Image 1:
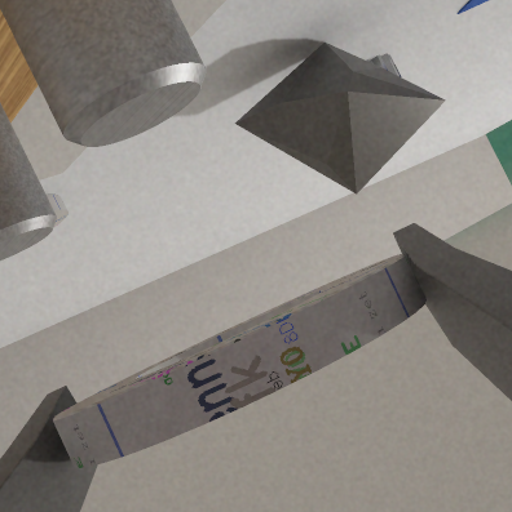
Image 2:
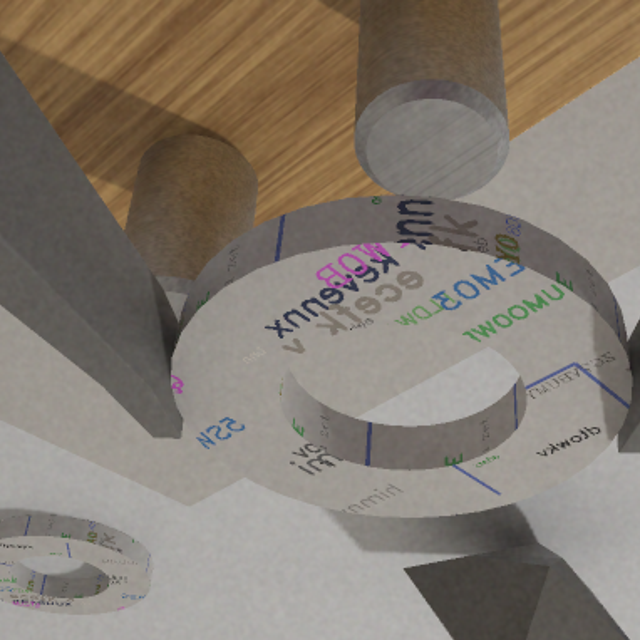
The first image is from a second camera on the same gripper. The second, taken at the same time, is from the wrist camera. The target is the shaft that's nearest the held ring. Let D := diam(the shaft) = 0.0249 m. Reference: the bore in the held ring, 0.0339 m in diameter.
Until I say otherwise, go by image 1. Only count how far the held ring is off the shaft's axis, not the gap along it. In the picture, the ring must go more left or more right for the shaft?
More right
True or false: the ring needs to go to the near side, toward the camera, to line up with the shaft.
True
